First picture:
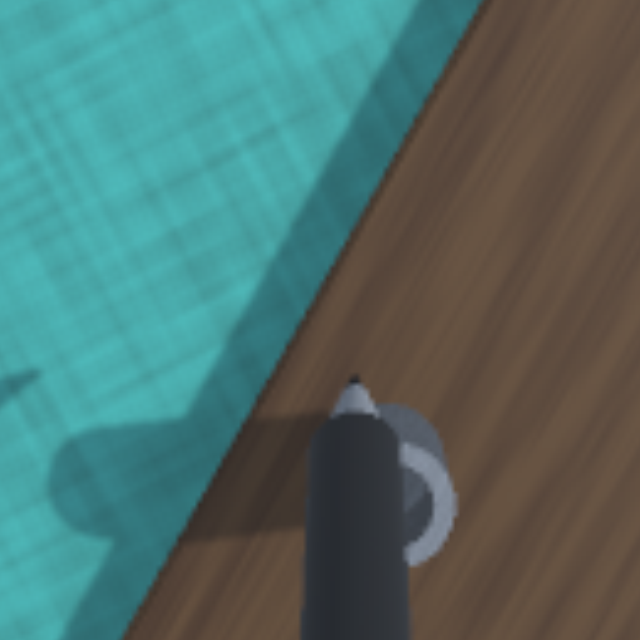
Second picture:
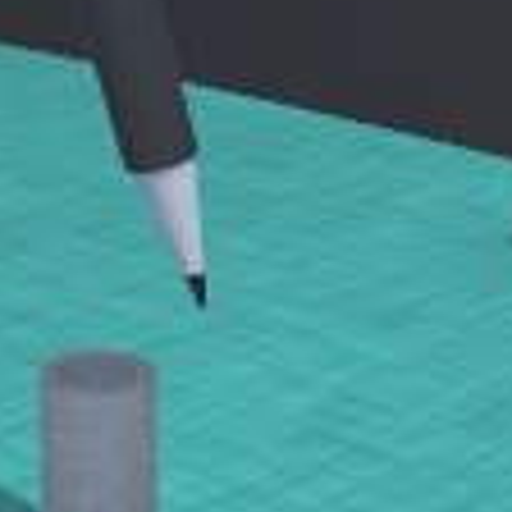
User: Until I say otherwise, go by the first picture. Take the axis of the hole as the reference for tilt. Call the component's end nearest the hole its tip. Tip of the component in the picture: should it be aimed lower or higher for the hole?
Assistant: lower

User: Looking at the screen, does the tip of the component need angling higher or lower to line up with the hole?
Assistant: Lower

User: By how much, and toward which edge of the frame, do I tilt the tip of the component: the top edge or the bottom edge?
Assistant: 15° toward the bottom edge

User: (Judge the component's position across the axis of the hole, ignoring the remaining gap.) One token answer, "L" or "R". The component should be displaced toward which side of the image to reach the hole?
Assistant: R

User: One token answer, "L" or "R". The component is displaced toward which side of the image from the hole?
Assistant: L

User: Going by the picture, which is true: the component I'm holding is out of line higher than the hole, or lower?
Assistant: higher

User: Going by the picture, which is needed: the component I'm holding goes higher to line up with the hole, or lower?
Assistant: lower

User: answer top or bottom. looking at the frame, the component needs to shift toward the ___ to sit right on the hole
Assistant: bottom
